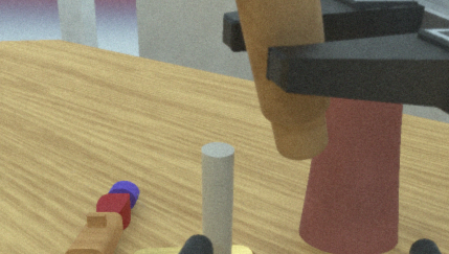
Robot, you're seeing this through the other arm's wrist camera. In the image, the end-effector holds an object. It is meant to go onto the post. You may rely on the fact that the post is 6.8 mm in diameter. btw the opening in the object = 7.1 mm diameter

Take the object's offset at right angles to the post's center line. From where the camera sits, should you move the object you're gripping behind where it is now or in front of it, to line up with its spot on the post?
In front

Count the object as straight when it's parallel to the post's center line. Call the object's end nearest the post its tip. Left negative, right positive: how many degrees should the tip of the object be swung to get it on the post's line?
-13°

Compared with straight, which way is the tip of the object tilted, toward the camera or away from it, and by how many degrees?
Away from the camera, 17°

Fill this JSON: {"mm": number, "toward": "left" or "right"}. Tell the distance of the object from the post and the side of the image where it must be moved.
{"mm": 17.4, "toward": "left"}

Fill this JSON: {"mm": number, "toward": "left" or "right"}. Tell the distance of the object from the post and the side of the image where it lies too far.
{"mm": 17.4, "toward": "right"}
